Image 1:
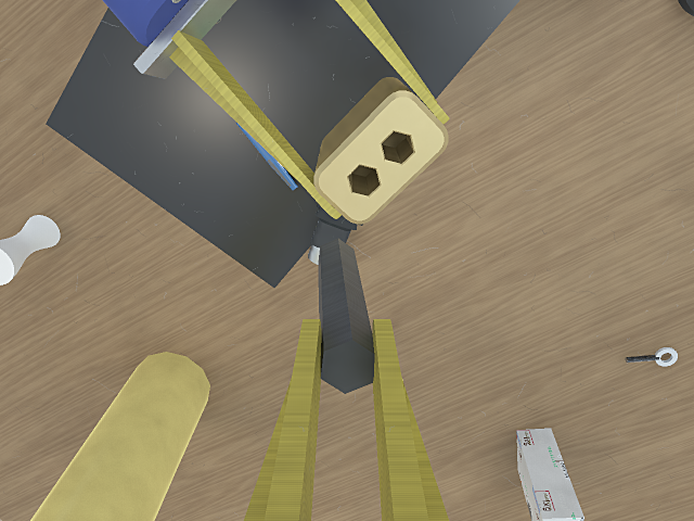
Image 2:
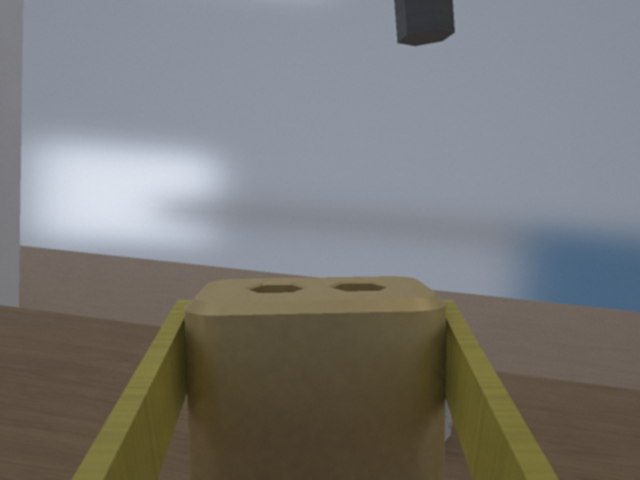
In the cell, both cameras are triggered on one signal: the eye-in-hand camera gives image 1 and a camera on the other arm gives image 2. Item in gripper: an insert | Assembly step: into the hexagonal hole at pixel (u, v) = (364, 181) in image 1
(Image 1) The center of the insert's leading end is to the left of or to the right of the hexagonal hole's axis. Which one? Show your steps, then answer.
Tip at [335, 256], hexagonal hole at [364, 181]
Gap along the axis ≈ 53.4 mm
Pushed straight in, it lands at [338, 206]
Its miss has a component of 26.2 px to the left
Scale that way ≈ 2.52 px/mm
Offset = 26.2 / 2.52 = 10.4 mm
So: left
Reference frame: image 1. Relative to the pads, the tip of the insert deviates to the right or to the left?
left
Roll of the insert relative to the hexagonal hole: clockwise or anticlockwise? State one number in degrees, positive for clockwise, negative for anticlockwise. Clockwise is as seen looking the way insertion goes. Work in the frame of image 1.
22
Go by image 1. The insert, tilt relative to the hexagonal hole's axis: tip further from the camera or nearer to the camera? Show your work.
Tip at [335, 256]
50 mm back along its center line: [344, 329]
If it were straight, that would be at [331, 339]
The difference has a component of 9.4 px nearer to the camera
At about 3.84 px/mm, that's 9.4 / 3.84 = 2.4 mm
Its rear end leans asin(2.4 / 50) = 3° that way, so its tip points further from the camera
So: further
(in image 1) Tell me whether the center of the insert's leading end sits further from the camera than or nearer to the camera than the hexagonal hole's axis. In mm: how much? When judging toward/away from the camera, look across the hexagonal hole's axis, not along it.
further, 10.2 mm
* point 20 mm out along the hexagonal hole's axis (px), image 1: [365, 195]
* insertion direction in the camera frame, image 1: [0.01, -0.37, 0.93]
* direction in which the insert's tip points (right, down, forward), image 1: [-0.05, -0.32, 0.95]
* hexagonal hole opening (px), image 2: [359, 285]
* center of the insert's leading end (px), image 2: [425, 38]
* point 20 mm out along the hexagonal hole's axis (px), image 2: [358, 195]
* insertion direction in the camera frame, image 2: [0.01, 1.00, 0.08]
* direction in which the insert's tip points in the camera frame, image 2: [0.09, 0.99, 0.08]
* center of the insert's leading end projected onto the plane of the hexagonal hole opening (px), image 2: [424, 284]
